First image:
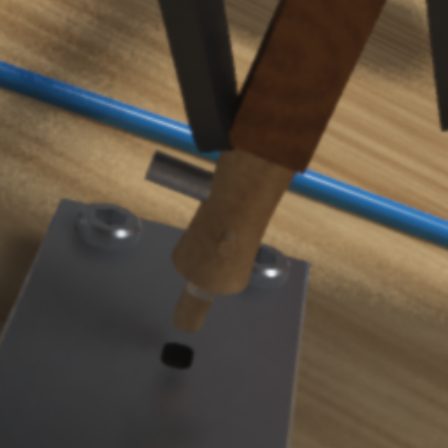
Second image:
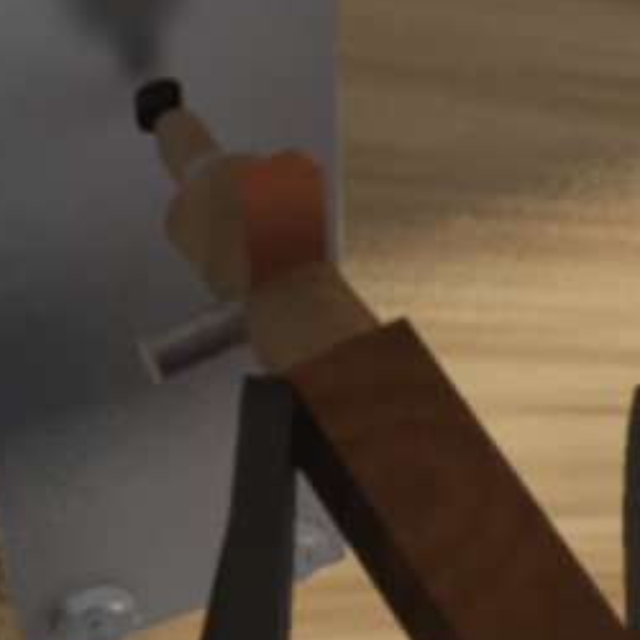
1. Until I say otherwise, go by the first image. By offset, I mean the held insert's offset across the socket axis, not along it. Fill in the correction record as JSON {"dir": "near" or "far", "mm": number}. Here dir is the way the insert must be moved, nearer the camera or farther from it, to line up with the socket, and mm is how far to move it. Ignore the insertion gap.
{"dir": "near", "mm": 1.1}
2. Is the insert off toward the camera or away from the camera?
away from the camera
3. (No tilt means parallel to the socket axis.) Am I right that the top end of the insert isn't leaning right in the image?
No
